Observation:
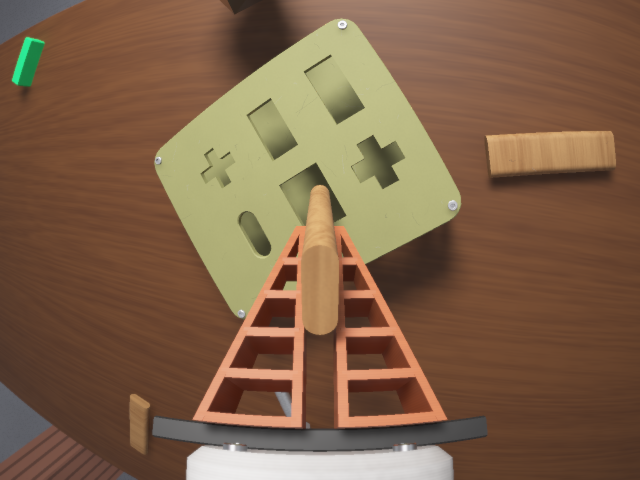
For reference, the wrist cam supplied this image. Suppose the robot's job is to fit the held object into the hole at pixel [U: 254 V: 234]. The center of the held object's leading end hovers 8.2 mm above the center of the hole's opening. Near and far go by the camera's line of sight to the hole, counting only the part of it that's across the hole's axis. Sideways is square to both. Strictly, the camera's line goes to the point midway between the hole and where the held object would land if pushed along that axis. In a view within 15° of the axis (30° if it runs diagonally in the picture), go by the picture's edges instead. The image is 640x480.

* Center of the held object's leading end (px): (319, 210)
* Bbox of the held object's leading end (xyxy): [310, 185, 329, 234]
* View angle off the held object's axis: 13°
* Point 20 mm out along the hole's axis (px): (235, 243)
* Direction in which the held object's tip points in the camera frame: [0.00, -0.31, 0.95]
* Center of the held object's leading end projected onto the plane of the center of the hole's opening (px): (324, 208)
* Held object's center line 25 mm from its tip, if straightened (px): (303, 218)

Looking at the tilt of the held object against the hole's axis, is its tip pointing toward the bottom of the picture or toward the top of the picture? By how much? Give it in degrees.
Up, 12°

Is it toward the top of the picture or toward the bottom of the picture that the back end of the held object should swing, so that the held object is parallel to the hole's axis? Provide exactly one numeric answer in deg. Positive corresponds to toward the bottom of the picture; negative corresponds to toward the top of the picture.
-12

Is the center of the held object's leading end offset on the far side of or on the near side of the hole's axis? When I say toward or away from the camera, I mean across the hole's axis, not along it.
Near side

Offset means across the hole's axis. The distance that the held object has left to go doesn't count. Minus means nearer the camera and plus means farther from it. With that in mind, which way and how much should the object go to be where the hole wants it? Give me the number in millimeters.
+38.3 mm

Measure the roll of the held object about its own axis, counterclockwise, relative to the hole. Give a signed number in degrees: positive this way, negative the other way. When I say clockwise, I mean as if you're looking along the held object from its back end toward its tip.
-31

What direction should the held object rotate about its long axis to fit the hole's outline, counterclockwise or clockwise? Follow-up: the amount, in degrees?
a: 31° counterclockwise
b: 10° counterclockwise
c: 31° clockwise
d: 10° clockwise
a

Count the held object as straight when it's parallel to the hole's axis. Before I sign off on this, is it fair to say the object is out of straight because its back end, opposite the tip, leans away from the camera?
No

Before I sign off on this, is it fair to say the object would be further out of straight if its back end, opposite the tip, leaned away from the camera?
No
